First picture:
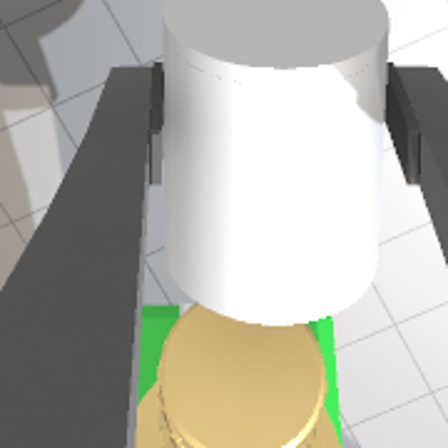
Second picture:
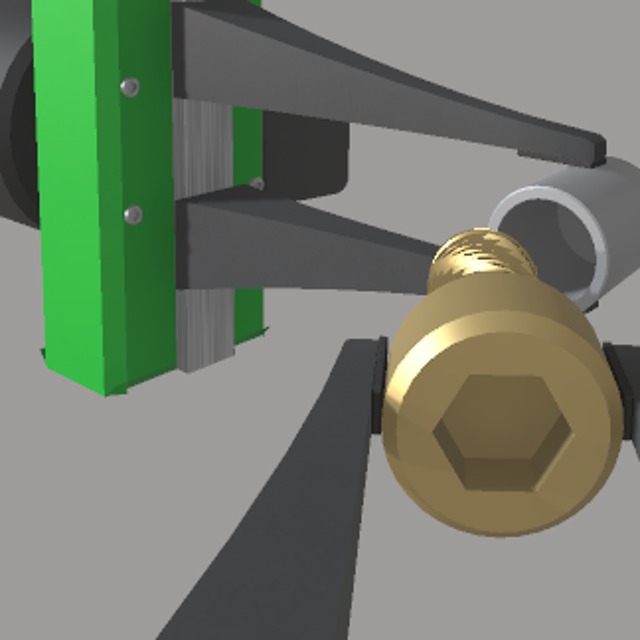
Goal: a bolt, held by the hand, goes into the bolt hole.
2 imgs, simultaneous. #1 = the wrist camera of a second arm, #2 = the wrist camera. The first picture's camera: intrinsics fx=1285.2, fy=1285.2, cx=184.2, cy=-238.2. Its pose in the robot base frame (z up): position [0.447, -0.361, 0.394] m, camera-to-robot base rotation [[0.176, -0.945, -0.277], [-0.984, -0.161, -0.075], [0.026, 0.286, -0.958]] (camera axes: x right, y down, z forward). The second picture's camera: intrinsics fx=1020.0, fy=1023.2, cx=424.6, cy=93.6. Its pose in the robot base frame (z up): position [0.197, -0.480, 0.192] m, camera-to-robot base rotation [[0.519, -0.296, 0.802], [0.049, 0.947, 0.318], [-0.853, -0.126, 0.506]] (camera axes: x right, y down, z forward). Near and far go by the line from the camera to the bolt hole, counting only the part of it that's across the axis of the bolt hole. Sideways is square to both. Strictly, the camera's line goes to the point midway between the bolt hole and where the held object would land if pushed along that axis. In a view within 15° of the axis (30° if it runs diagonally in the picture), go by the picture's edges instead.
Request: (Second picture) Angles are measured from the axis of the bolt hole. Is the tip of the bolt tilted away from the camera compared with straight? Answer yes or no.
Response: yes
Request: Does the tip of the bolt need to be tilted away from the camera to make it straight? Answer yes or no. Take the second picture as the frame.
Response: no
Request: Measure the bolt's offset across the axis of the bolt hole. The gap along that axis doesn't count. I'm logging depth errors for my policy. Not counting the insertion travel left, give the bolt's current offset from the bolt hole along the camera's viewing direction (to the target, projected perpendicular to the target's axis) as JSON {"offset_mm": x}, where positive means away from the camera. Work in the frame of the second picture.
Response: {"offset_mm": 8.0}
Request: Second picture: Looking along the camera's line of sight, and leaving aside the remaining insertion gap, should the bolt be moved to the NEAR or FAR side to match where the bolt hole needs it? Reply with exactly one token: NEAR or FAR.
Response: NEAR
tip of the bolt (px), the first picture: (242, 371)
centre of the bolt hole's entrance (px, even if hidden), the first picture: (270, 253)
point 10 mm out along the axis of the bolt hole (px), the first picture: (268, 323)
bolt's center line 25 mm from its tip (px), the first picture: (235, 434)
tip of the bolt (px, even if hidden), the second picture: (482, 279)
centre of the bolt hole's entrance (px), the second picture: (544, 253)
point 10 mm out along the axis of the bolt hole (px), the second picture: (520, 267)
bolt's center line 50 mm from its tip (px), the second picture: (499, 407)
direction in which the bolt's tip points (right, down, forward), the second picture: [0.01, -0.16, 0.99]
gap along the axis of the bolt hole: 10.4 mm
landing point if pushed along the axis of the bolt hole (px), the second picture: (508, 263)
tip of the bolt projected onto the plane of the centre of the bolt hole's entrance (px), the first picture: (243, 295)
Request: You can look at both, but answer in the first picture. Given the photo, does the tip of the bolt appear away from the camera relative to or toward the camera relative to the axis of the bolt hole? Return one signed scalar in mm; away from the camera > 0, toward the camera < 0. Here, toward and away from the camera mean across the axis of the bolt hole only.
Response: -7.6
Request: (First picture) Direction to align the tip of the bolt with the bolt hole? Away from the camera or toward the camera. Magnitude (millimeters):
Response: away, 7.6 mm
